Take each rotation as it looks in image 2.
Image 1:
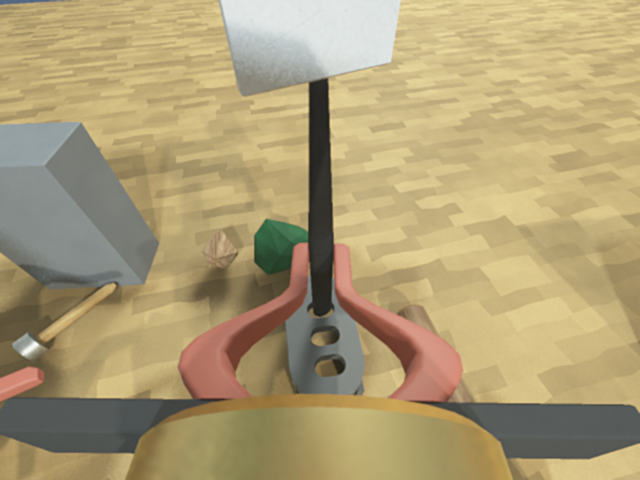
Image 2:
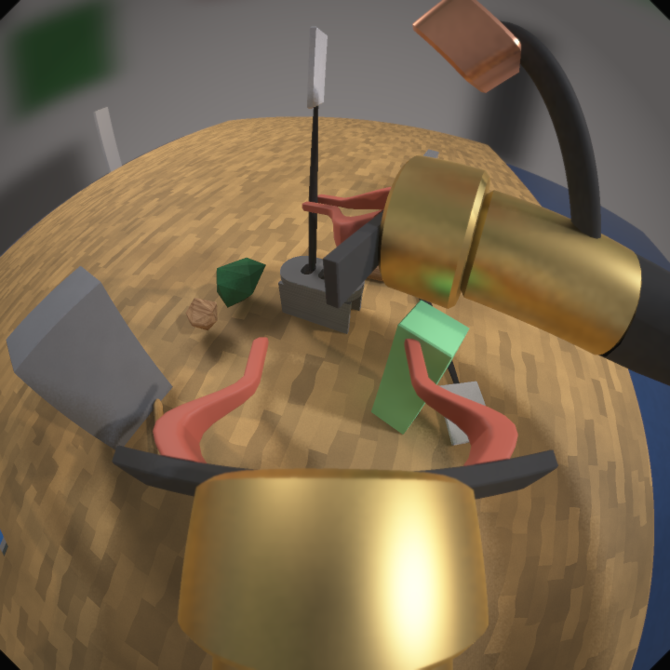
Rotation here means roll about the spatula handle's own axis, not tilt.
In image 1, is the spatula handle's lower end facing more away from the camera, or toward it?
Away
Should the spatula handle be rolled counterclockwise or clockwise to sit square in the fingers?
Clockwise
